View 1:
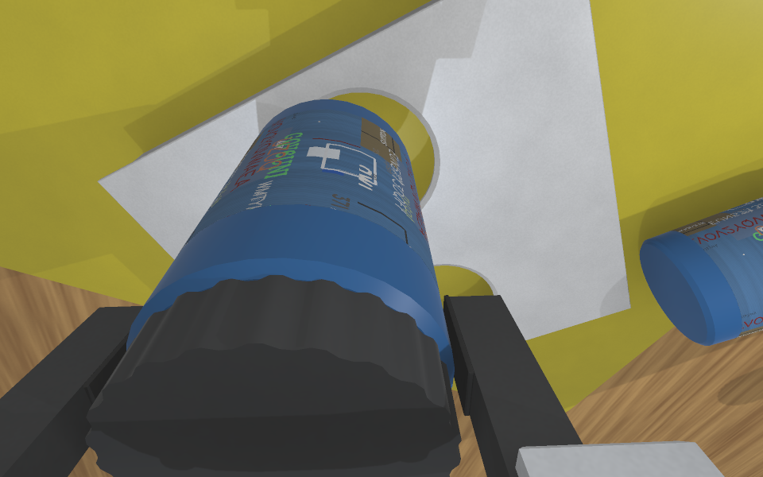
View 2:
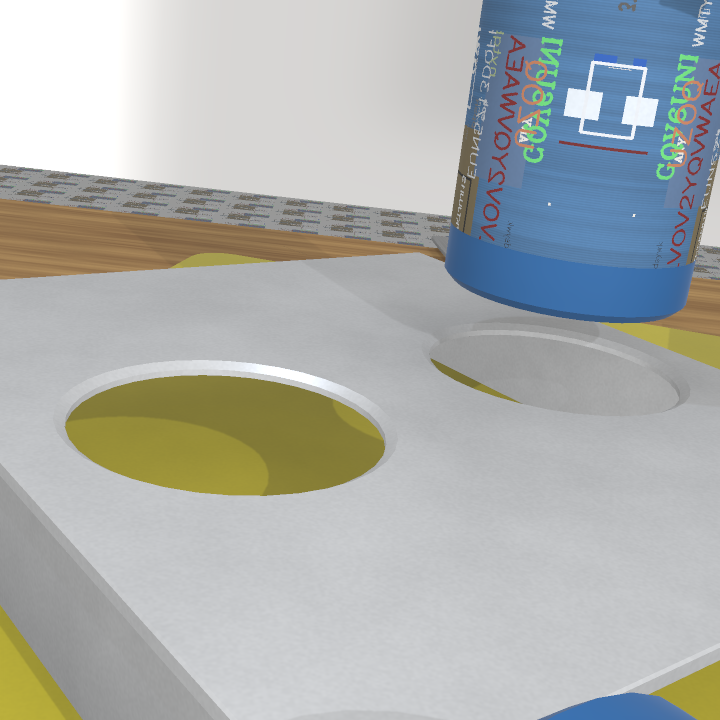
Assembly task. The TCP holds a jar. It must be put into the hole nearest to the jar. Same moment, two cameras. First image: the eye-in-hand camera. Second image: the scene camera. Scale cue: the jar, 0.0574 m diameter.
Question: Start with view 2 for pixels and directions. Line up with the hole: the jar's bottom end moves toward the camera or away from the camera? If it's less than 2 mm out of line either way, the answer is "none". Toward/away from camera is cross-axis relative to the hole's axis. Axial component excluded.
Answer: toward

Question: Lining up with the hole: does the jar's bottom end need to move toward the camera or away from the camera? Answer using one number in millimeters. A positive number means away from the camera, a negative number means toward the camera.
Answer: -10.7

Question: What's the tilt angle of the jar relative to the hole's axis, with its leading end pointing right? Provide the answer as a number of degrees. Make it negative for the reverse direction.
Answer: 0

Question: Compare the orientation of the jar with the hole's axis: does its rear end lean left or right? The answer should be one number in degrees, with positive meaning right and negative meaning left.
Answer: 0
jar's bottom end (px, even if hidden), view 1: [332, 179]
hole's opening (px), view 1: [361, 169]
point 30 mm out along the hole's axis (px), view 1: [360, 207]
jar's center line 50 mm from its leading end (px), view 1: [317, 266]
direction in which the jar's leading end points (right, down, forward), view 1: [-0.03, -0.57, 0.82]
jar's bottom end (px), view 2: [561, 288]
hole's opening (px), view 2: [553, 364]
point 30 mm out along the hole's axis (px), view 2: [576, 239]
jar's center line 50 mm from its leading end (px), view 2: [601, 74]
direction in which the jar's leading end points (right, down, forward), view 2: [-0.11, 0.94, 0.32]
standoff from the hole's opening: 15.7 mm
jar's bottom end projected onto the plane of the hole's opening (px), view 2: [550, 350]
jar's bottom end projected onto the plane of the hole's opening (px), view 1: [335, 161]

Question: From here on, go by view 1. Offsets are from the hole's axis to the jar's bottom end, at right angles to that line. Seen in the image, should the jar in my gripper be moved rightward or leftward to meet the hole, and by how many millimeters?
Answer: Rightward, 10.6 mm

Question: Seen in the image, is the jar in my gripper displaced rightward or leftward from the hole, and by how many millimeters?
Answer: Leftward, 10.6 mm
